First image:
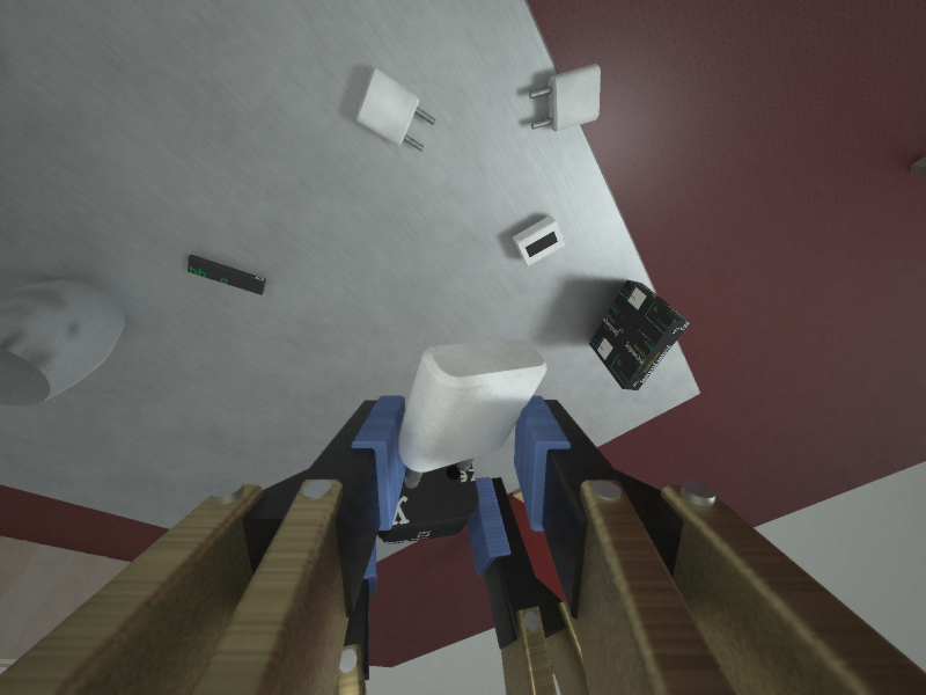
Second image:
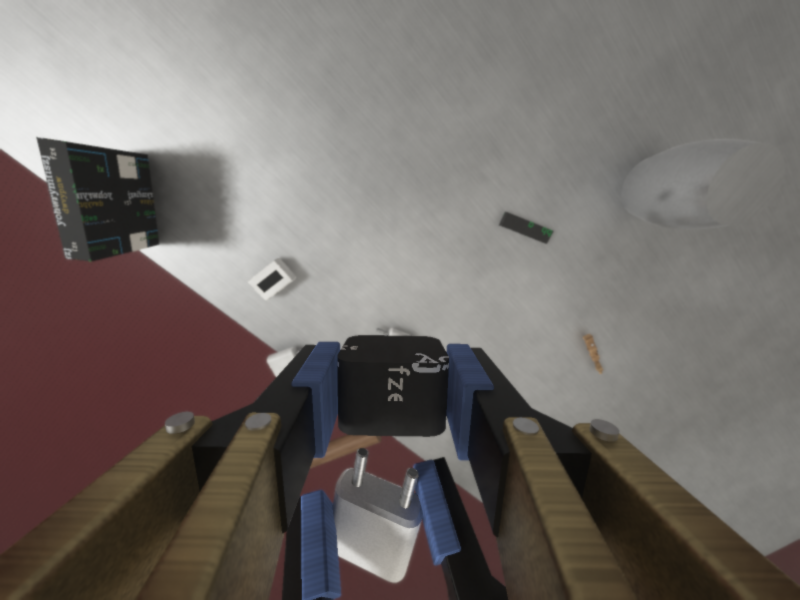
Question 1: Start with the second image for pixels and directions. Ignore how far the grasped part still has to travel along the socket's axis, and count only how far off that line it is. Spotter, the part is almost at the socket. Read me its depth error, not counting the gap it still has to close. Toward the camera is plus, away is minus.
+6.0 mm

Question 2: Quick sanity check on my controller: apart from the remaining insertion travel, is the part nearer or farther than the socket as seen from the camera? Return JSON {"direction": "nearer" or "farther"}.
{"direction": "nearer"}

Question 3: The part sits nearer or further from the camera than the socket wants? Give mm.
Nearer, 6.0 mm.

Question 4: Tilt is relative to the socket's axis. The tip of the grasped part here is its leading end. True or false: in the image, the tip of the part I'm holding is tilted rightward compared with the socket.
True

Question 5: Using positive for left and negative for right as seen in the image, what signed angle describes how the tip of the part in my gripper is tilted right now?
-9°

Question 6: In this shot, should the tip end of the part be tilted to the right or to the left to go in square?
It should be tilted to the left.

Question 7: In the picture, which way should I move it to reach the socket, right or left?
right

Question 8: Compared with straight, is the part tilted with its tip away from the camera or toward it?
It's tilted with its tip toward the camera.
